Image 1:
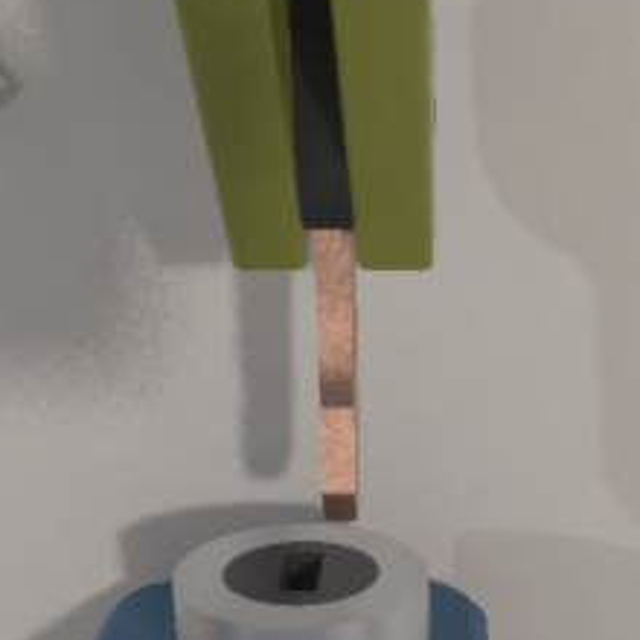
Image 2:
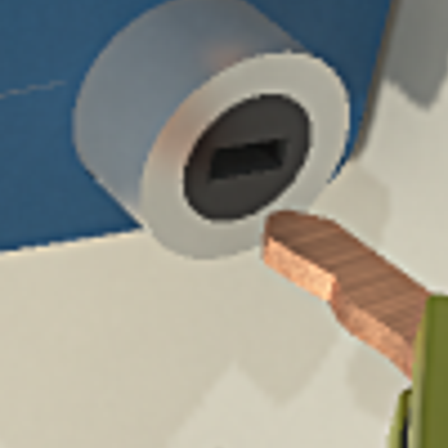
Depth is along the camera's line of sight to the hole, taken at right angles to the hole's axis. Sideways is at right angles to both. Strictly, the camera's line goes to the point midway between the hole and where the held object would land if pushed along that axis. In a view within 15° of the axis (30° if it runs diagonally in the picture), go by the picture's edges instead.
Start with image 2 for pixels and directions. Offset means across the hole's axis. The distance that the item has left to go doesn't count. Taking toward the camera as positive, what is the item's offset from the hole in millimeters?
-2 mm

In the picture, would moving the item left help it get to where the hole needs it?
No

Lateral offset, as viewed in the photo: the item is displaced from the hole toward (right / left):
Left

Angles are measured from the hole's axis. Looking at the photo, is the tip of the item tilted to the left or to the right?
To the left.

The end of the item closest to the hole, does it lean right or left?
It leans left.

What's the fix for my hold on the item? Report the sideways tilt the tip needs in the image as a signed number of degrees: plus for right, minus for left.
3°

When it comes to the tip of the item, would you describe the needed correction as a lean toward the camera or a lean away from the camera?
Away
